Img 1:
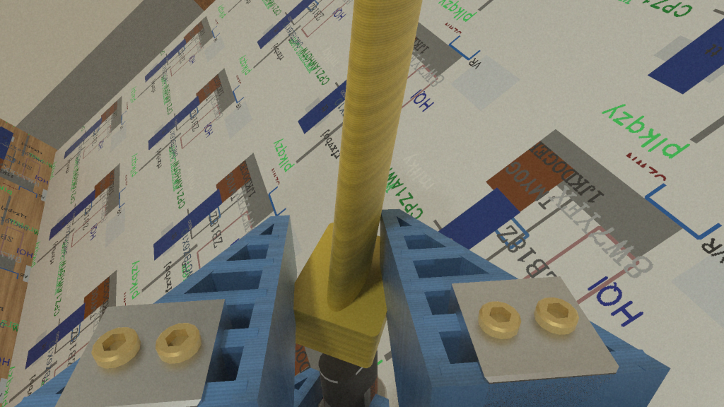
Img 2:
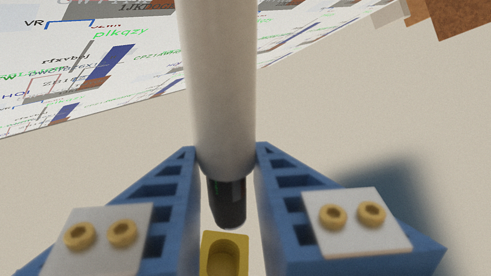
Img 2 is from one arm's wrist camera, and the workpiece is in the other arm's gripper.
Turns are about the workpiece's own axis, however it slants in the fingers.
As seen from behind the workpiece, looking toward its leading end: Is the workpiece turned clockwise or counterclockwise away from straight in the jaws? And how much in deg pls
Clockwise, 22.5°
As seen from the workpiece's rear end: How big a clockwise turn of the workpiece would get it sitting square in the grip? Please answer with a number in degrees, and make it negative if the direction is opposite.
-22.5
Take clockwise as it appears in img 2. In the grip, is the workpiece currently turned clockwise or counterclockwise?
Counterclockwise
